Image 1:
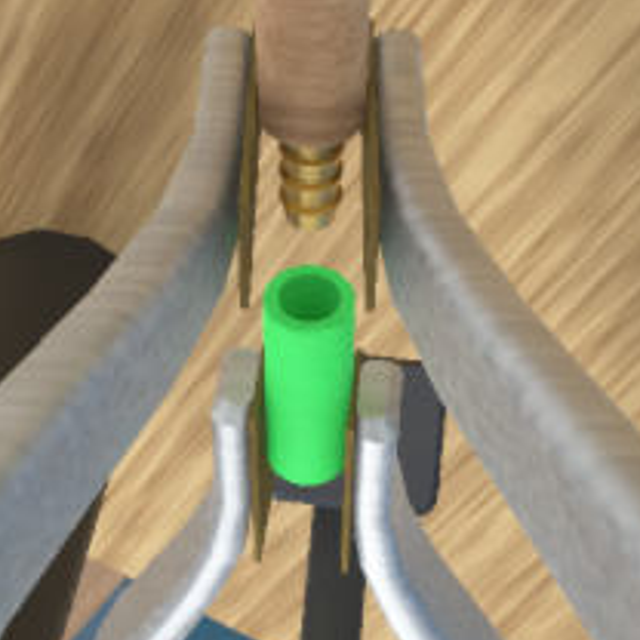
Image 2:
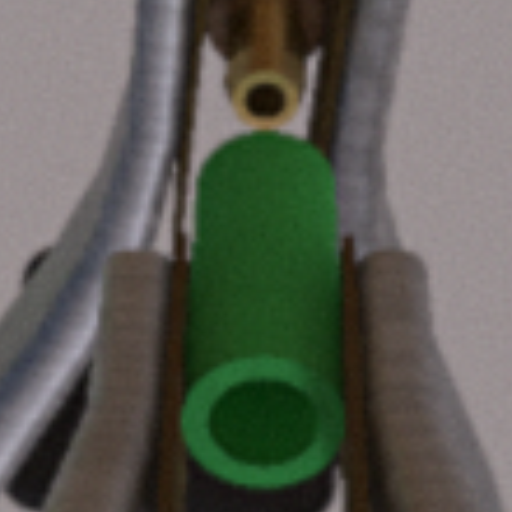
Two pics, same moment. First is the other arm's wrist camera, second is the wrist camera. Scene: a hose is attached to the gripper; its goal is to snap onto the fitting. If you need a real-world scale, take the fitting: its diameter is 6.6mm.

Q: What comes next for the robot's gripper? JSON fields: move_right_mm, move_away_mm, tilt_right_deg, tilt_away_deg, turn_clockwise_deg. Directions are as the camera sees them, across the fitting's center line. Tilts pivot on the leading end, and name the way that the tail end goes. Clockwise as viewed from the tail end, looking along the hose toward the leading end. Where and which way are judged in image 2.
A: {"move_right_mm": 0.0, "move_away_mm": 0.0, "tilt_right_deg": 0, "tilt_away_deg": 0, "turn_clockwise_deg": 0}
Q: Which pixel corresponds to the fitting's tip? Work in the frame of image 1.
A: [310, 213]
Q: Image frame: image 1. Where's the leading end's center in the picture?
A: [309, 297]
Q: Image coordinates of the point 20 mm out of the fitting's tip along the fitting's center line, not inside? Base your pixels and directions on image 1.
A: [309, 338]
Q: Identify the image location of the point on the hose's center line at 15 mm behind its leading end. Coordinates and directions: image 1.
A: [308, 382]
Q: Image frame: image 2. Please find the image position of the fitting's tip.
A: [265, 101]
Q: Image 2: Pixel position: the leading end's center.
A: [265, 189]
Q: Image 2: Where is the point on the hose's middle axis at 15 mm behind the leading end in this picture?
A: [264, 305]
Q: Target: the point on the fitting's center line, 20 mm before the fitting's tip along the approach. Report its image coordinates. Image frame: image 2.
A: [264, 240]
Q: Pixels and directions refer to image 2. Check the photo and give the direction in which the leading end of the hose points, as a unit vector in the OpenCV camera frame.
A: [0.05, -0.59, 0.81]
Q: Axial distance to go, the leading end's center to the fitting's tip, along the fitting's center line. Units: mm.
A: 13 mm
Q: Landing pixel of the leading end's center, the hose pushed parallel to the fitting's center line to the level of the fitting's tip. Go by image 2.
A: [265, 101]
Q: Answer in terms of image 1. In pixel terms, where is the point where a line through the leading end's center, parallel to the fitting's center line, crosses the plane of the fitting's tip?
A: [310, 213]
